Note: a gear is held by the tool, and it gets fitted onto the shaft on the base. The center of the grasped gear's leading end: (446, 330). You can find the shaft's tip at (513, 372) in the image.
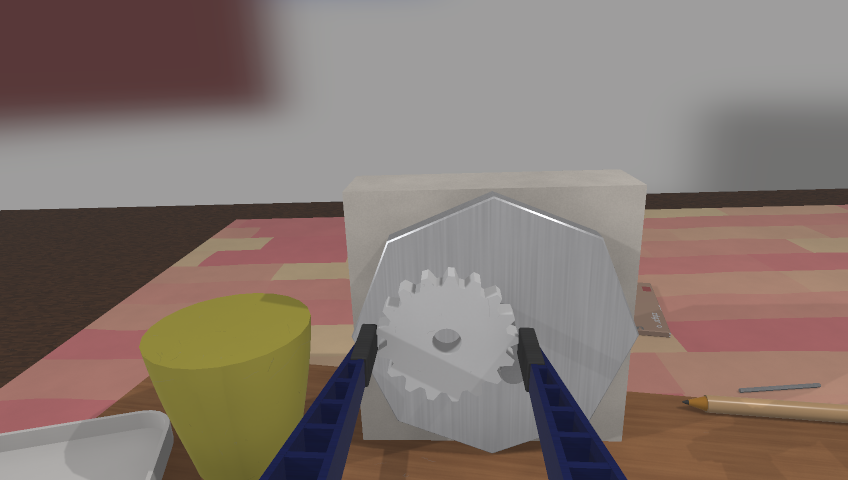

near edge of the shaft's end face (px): (512, 361)
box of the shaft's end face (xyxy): [500, 361, 526, 384]
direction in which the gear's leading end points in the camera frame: [0.05, -0.33, 0.94]
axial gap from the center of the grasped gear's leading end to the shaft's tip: 1.6 mm
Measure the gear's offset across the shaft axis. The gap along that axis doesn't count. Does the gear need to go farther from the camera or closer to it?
Farther from the camera, by 22.9 mm.
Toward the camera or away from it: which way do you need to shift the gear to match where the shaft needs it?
Away
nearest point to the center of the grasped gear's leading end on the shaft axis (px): (514, 374)
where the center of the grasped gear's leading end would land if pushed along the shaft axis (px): (447, 328)
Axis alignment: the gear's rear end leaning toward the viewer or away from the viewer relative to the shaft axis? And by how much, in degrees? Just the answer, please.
1° away
